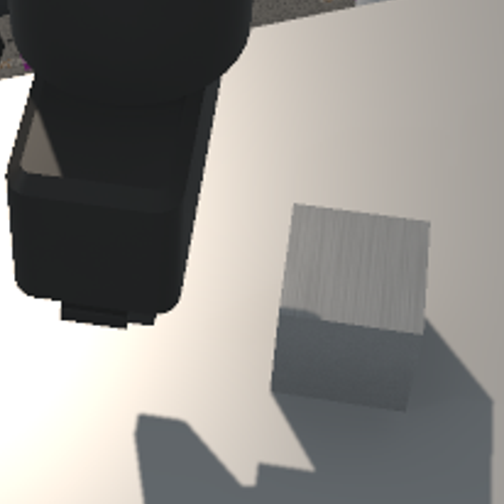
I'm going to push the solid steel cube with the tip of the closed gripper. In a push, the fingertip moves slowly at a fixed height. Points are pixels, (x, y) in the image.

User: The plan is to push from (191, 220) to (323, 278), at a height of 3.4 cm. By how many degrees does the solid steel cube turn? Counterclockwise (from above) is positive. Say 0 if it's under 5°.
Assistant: 0
